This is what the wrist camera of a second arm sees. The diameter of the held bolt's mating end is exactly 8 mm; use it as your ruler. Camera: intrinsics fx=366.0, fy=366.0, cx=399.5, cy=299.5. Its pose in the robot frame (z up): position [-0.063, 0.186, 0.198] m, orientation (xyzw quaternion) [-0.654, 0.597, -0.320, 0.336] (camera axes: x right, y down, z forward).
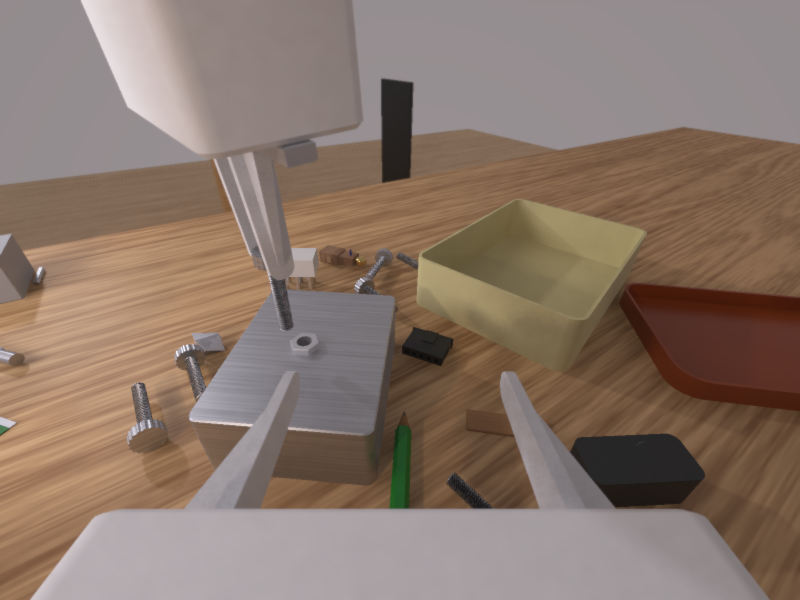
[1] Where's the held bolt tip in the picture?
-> (286, 327)

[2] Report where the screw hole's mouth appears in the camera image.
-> (304, 341)

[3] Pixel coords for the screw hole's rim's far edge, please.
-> (303, 336)

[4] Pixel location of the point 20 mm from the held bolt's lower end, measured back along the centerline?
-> (280, 298)

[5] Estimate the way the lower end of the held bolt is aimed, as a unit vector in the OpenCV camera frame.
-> [-0.02, 0.82, 0.57]

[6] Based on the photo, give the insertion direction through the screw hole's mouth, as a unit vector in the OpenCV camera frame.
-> [-0.02, 0.82, 0.57]

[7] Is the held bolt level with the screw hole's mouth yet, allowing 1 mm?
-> No

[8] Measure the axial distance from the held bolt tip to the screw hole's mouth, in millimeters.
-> 14.9

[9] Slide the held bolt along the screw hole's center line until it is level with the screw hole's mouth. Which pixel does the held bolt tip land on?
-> (290, 346)

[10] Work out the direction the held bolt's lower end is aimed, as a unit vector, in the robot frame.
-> [0.00, 0.00, -1.00]

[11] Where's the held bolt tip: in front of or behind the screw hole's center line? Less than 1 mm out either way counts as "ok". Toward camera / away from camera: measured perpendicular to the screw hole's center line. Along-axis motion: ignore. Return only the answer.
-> In front

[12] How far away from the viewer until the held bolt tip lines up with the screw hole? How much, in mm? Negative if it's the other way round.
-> 2.4

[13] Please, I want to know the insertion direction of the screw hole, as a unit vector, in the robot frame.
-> [0.00, 0.00, -1.00]

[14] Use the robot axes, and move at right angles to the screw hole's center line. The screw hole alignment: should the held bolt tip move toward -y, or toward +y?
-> -y
